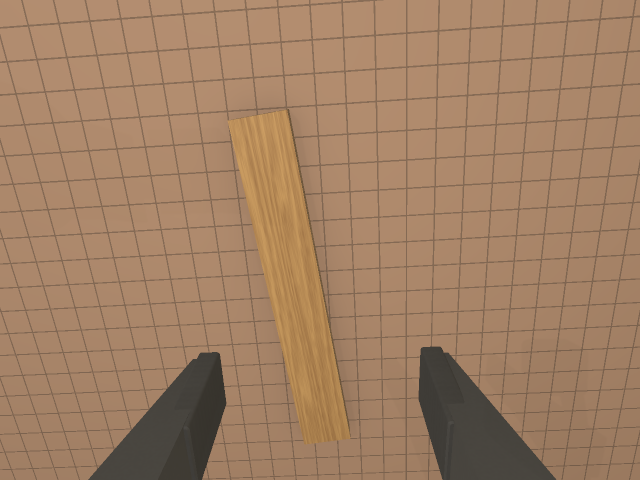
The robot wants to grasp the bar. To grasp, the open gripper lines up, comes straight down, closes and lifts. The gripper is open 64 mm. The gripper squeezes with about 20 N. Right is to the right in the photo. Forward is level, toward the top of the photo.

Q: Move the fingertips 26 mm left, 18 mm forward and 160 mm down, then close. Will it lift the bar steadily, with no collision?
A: Yes
